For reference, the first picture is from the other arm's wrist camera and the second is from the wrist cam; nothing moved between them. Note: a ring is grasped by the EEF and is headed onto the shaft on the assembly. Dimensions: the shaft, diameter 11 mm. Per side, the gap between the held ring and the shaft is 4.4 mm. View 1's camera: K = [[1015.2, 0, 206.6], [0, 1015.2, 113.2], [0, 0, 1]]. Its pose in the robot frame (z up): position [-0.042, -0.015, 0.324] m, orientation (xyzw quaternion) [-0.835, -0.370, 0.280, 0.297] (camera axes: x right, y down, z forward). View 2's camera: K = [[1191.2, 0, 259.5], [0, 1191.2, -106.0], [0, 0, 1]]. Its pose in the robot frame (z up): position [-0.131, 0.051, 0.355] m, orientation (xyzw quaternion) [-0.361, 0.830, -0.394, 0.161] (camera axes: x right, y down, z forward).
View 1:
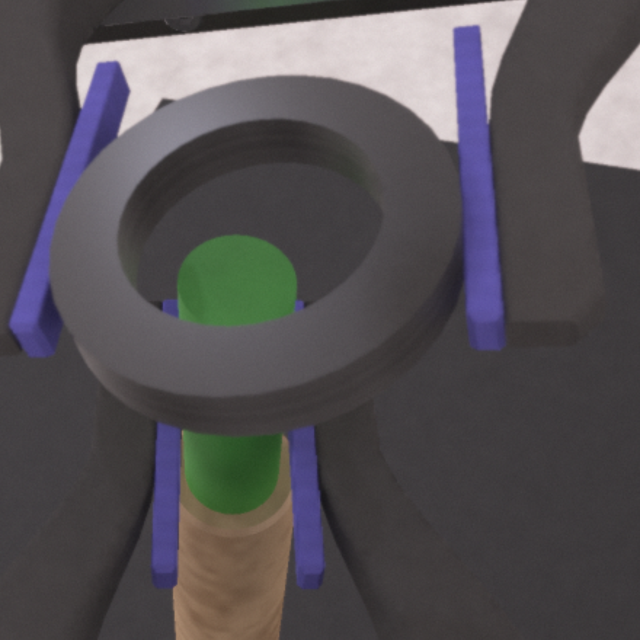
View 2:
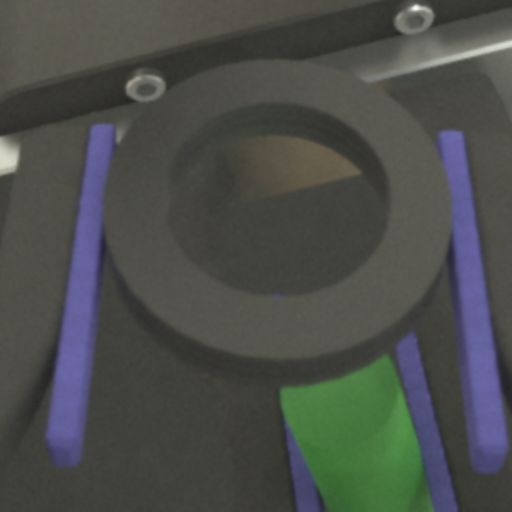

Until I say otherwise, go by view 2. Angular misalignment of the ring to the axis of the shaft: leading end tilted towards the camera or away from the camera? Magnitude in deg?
5 deg away
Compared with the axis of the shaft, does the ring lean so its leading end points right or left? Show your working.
Leading end at x=276, y=225
10 mm back along its center line: x=279, y=158
If it were straight, that would be at x=250, y=159
The difference has a component of 27.0 px right
At about 11.9 px/mm, that's 27.0 / 11.9 = 2.3 mm
Its tail end leans asin(2.3 / 10) = 13° that way, so its leading end points left
Final answer: Left
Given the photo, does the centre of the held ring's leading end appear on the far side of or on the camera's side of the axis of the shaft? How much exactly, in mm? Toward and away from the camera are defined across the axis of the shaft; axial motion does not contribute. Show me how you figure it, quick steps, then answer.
View 2: leading end at x=276, y=225, shaft at x=338, y=389
View 1: leading end at x=261, y=256, shaft at x=237, y=281
Let g be the gap along the axis, d the offset away from view 2's camera, and s the offset to the right in view 2
s ≈ 0.1 mm
In view 2 it looks 14.5 mm out along the axis: 0.46 g + 0.89 d = 14.5
In view 1 it looks 1.9 mm out along the axis: 0.6 g - 0.78 d - 0.18 s = 1.9
Solving: g = 14.6 mm, d = 8.8 mm
Final answer: 8.8 mm to the far side
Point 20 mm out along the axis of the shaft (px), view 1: x=241, y=126
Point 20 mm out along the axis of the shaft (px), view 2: x=293, y=274
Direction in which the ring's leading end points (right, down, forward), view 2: [-0.02, 0.75, 0.66]
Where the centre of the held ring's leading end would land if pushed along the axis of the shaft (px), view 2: x=308, y=308
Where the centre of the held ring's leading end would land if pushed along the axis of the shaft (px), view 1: x=255, y=363
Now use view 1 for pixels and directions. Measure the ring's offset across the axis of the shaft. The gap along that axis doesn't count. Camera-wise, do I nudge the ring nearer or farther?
farther
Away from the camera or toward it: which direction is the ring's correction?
Away from the camera.
